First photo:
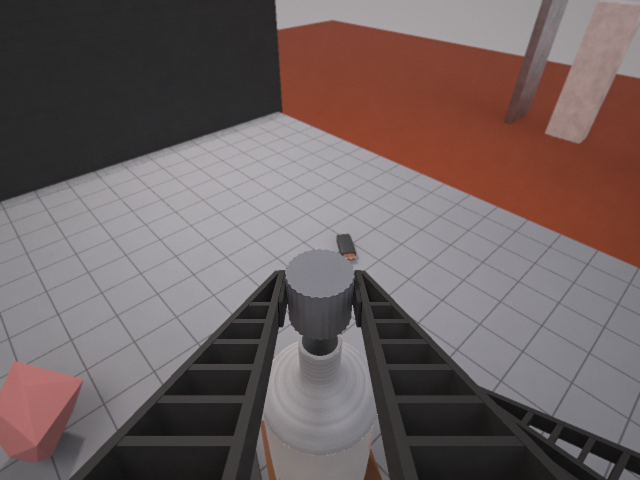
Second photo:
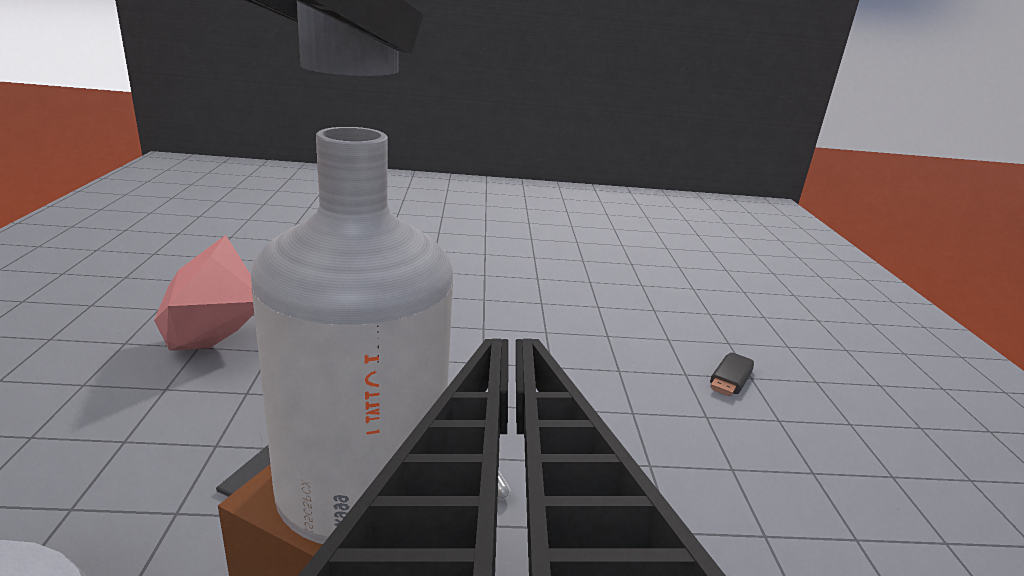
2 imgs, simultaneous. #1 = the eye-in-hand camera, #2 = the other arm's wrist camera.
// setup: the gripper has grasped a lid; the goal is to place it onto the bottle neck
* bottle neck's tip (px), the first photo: (320, 340)
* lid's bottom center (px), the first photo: (320, 313)
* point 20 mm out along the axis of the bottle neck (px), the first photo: (320, 309)
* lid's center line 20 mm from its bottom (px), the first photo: (319, 277)
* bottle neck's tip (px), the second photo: (352, 134)
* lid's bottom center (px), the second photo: (350, 68)
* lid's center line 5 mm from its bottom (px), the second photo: (349, 47)
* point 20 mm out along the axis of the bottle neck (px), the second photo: (350, 57)
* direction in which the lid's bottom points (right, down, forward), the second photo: [-0.08, 0.90, 0.44]
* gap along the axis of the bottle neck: 17.3 mm
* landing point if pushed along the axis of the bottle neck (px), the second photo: (352, 134)
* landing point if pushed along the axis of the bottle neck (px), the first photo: (320, 340)

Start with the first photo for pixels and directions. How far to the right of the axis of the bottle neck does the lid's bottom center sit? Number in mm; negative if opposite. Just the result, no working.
0.0

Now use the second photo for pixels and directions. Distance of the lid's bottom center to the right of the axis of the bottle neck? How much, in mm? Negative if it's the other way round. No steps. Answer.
0.0
